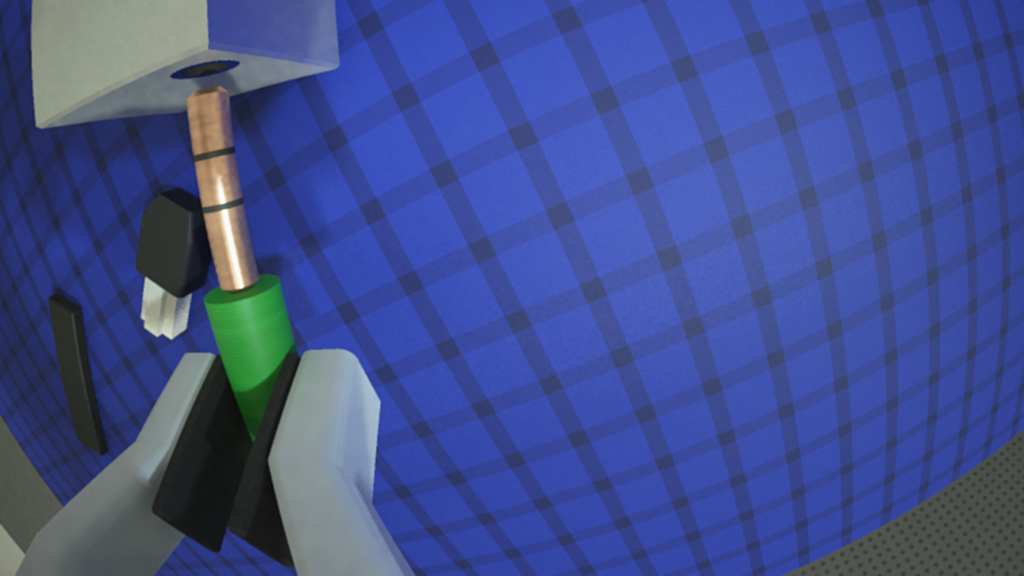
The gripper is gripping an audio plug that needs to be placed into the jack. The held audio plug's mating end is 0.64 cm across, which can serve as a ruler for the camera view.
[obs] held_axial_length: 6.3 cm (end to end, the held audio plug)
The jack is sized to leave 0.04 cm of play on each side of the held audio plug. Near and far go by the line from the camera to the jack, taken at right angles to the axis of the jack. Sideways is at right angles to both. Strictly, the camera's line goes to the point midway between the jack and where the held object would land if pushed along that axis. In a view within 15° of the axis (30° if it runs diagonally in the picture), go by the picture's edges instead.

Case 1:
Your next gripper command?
It's lined up and straight, so guide it straight in.
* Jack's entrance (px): [205, 69]
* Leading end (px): [206, 90]
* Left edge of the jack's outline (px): [181, 74]
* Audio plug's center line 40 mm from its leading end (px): [257, 347]
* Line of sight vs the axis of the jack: 79°
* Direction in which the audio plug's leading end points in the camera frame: [-0.07, -0.93, -0.36]
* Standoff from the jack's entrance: 3.1 mm
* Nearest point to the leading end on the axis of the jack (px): [206, 89]
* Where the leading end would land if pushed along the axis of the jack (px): [204, 69]
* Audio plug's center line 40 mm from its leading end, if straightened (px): [259, 349]
